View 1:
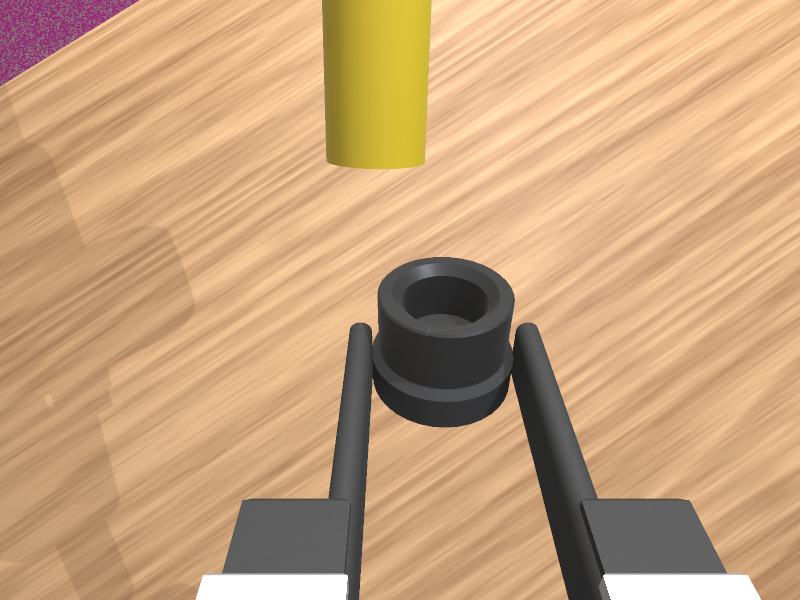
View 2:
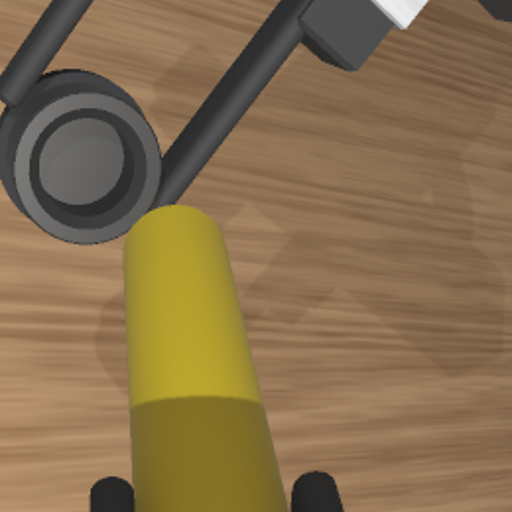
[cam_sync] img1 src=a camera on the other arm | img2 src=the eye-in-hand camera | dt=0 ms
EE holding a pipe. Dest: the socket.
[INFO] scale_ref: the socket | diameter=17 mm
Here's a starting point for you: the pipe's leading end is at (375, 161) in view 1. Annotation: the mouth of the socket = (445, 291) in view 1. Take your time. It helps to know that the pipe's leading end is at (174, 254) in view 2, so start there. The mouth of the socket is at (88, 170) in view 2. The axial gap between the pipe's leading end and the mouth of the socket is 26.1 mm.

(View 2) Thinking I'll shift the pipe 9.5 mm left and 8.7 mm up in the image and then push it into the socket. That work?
Not yet. Tilt the pipe's back end 9 degrees right and 10 degrees up in the image, pivoting on its tip. Then make that move, and slide it straight in.
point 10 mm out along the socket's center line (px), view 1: (448, 247)
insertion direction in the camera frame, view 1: [0.00, 0.80, 0.59]
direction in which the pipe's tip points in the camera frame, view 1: [-0.03, 0.92, 0.39]
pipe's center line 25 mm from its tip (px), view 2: (185, 329)
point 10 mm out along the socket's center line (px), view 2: (97, 181)
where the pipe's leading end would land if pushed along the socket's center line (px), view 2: (141, 217)
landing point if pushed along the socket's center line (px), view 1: (379, 288)
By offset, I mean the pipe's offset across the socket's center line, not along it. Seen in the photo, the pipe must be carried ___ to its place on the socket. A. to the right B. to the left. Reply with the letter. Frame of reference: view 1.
A
